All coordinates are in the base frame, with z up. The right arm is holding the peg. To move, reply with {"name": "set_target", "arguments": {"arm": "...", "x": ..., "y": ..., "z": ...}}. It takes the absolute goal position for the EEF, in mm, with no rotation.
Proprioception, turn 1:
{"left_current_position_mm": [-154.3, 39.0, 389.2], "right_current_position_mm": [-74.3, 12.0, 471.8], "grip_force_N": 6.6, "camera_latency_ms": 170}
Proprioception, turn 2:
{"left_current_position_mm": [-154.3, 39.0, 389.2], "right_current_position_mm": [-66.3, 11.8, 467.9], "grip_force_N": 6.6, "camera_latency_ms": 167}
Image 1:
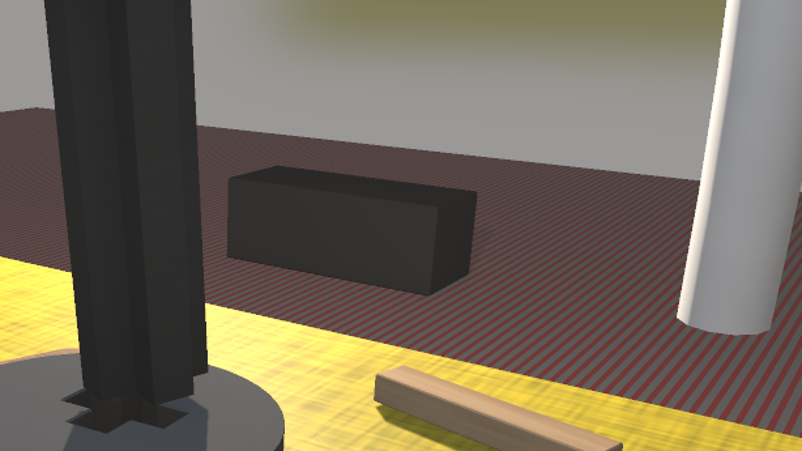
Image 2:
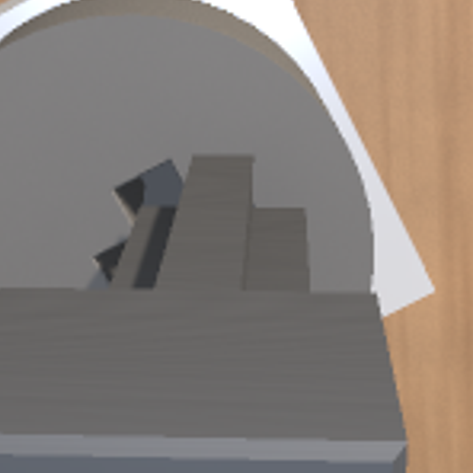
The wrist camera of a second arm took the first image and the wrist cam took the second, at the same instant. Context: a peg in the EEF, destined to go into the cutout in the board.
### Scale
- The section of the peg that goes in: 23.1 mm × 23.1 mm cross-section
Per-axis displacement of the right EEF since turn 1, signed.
[8.0, -0.2, -3.9]
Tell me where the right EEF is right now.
[-66.3, 11.8, 467.9]
